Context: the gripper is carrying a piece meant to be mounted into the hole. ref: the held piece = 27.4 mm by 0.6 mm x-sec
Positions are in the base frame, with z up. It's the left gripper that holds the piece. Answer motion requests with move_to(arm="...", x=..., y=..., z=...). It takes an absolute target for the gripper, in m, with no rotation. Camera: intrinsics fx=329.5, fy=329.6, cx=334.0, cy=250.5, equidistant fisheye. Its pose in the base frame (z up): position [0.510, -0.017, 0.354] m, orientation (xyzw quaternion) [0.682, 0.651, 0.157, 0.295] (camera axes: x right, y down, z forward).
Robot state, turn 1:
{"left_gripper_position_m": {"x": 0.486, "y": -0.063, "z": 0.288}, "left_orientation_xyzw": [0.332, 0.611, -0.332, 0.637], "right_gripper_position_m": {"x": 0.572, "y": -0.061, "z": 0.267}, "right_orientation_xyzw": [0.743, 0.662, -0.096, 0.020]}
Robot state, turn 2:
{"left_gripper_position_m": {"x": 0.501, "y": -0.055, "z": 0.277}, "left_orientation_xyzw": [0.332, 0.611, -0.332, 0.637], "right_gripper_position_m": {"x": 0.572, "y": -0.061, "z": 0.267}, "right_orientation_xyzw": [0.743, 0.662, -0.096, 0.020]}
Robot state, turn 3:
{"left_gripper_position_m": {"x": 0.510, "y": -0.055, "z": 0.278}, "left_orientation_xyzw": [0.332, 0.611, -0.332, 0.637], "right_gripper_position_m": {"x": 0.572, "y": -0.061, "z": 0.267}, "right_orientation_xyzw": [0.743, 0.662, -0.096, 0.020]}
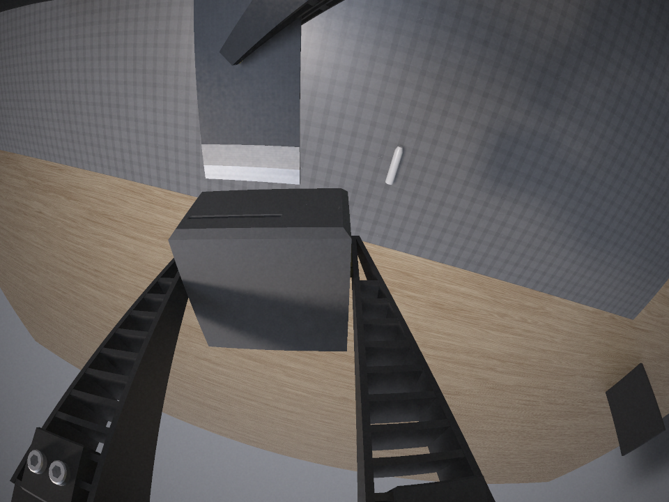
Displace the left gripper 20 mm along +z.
move_to(arm="left", x=0.510, y=-0.055, z=0.298)
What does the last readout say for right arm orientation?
[0.743, 0.662, -0.096, 0.020]
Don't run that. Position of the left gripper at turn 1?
{"x": 0.486, "y": -0.063, "z": 0.288}
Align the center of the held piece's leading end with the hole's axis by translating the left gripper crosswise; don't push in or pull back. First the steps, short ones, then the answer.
Now at {"x": 0.510, "y": -0.055, "z": 0.278}
Move by {"x": -0.001, "y": -0.006, "z": 0.001}
x: 0.510 - 0.001 = 0.509
y: -0.055 - 0.006 = -0.061
z: 0.278 + 0.001 = 0.279
=> move_to(arm="left", x=0.509, y=-0.061, z=0.279)
